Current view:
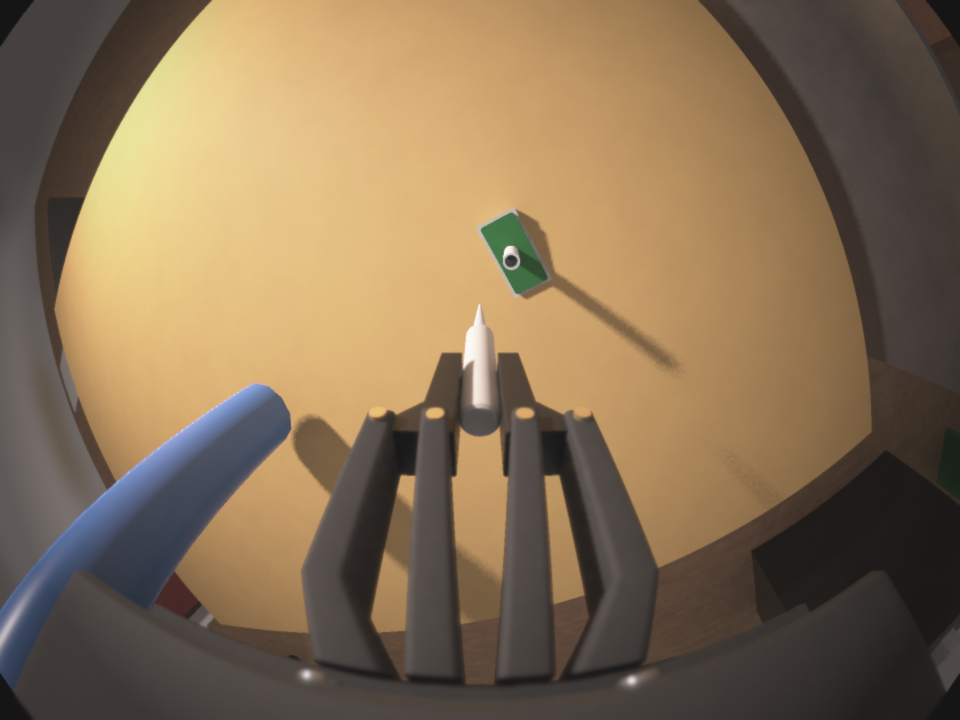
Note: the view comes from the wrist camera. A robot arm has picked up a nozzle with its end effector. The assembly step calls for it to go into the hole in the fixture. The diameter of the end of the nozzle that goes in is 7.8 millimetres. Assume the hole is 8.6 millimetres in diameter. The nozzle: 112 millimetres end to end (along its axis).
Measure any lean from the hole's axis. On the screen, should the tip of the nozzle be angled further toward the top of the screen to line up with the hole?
No
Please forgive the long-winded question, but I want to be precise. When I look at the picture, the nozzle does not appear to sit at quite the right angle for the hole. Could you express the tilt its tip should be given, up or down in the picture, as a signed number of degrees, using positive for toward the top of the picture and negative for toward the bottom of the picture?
-4°
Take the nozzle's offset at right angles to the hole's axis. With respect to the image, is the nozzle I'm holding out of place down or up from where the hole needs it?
down
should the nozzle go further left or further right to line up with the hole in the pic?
further right
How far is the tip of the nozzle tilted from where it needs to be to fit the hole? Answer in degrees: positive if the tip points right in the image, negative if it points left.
-5°
